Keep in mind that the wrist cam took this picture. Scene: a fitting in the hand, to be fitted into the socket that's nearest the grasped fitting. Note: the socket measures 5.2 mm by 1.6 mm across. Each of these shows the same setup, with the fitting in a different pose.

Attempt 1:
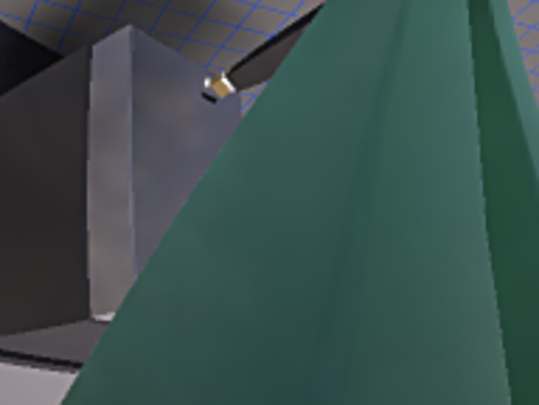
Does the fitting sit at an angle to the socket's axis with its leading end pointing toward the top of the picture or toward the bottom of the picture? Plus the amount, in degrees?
3.2 degrees down

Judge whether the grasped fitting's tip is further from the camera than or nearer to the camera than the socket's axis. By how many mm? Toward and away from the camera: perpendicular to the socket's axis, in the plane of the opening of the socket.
2.5 mm nearer

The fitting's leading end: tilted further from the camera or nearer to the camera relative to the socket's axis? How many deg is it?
1.3 degrees nearer
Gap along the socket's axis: 4.1 mm

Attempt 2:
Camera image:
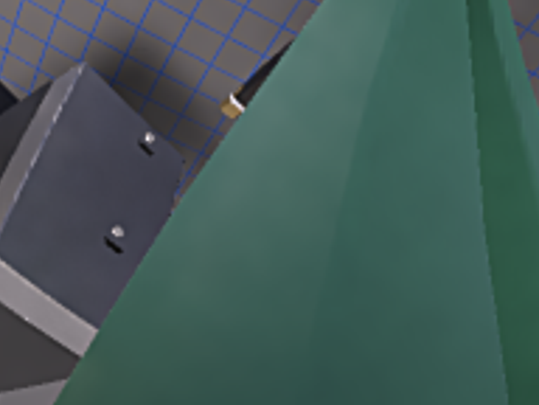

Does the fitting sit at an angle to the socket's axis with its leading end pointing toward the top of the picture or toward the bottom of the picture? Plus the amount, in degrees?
5.5 degrees down

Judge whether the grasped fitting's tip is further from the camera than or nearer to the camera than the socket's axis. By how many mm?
3.2 mm nearer
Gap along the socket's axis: 25.1 mm

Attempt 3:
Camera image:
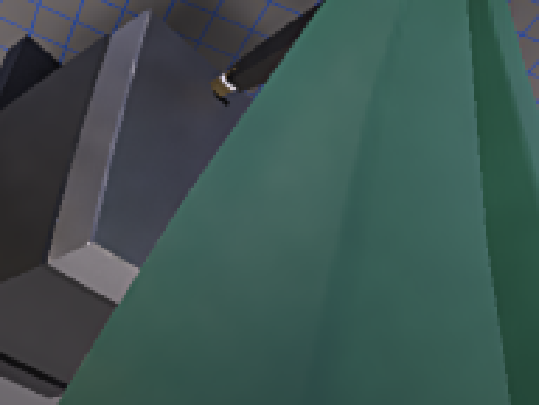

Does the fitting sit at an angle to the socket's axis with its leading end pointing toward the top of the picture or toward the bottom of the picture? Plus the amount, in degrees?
0.8 degrees up

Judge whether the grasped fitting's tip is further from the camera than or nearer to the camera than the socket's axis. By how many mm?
1.2 mm nearer

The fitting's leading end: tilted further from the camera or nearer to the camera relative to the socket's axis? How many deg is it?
0.5 degrees nearer
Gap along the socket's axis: 0.8 mm

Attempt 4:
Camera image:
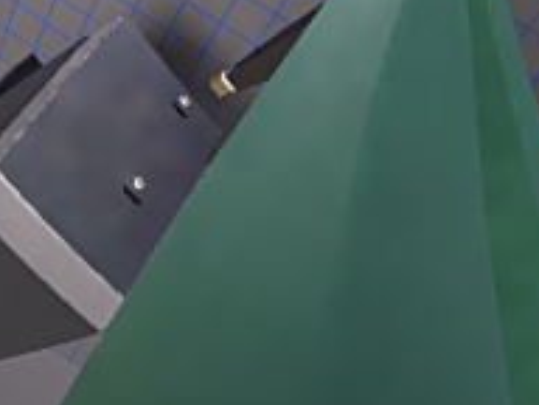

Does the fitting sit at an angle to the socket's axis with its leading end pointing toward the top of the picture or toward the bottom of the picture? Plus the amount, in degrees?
0.0 degrees

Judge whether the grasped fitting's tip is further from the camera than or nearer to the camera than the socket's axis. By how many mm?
0.0 mm

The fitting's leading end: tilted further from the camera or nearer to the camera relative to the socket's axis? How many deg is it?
0.0 degrees
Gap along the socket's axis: 10.3 mm
